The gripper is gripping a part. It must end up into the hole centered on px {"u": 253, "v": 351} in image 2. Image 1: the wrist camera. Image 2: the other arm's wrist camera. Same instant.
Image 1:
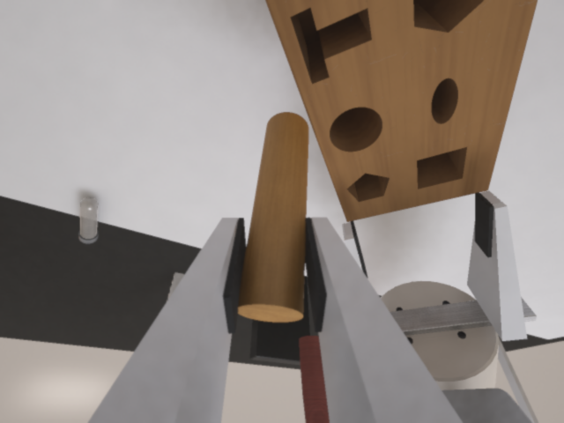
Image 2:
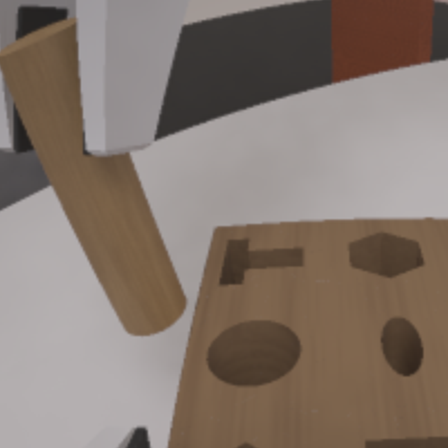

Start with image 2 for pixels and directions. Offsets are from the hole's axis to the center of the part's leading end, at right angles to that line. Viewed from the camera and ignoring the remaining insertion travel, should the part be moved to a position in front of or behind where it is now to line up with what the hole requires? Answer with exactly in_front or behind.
in_front

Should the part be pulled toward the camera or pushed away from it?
pulled

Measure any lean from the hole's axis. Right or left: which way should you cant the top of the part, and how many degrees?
Right, 6 degrees

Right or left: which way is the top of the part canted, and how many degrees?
Left, 6 degrees

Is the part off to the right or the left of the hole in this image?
The left

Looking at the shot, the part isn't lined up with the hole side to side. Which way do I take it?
Right

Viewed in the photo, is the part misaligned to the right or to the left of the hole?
Left
